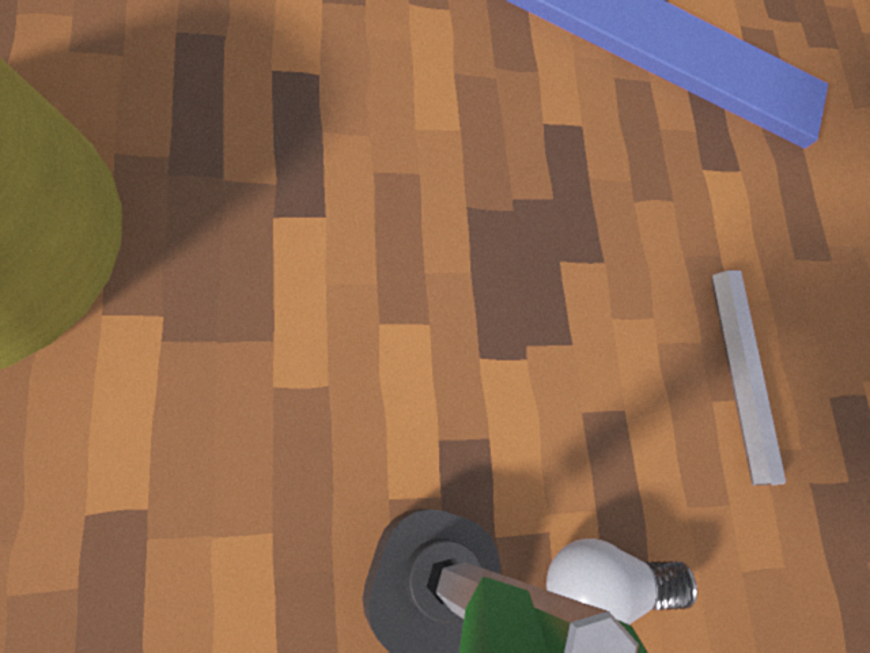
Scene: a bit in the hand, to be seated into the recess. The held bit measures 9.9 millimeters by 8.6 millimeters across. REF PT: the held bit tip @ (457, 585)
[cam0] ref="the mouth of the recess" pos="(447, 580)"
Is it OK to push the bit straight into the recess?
Yes. It's lined up and straight, so guide it straight in.
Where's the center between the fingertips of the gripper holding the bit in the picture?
(547, 611)
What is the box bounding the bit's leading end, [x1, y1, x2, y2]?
[439, 566, 475, 606]
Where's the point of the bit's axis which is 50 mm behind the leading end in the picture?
(545, 629)
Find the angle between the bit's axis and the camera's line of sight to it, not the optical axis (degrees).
15 deg
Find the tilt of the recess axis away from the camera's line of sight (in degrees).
14 deg
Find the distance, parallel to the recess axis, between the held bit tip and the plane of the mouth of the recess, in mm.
Hard to tell when looking along the axis: about 0 to 16 mm. A look from the side would settle it.
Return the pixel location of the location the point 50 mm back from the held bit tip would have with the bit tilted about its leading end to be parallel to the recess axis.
(544, 630)
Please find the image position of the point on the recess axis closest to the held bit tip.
(457, 586)
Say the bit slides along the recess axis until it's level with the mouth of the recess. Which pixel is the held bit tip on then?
(447, 580)
